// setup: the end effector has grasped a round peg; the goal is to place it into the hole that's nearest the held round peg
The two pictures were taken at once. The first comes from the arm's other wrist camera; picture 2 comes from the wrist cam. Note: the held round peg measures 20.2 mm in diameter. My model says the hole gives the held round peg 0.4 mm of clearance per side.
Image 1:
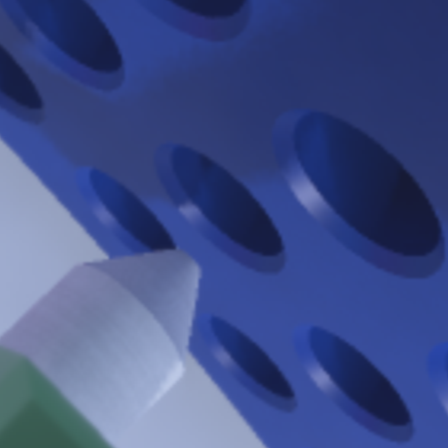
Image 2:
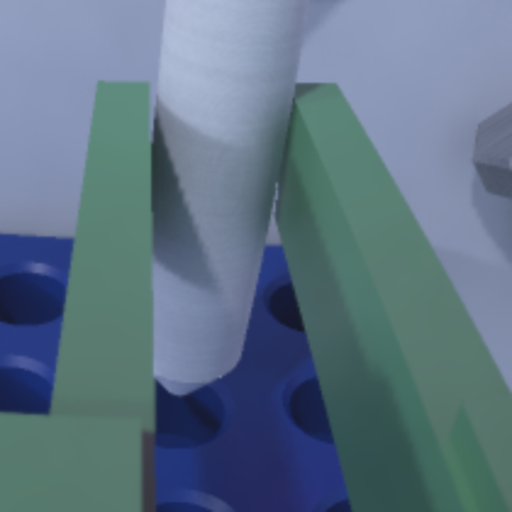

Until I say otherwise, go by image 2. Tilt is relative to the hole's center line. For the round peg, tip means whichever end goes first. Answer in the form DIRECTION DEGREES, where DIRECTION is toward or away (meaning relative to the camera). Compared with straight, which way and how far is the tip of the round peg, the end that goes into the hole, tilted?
away 2
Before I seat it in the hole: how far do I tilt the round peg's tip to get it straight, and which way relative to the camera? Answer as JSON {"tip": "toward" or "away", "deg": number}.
{"tip": "toward", "deg": 2}
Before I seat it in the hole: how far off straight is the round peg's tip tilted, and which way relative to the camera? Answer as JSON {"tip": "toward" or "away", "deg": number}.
{"tip": "away", "deg": 2}
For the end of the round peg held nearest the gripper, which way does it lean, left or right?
right
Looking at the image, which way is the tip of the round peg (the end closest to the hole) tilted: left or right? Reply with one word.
left
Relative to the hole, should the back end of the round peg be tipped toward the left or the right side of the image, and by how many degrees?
Toward the left side, 2 degrees
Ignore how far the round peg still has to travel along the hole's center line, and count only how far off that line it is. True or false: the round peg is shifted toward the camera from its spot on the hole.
True
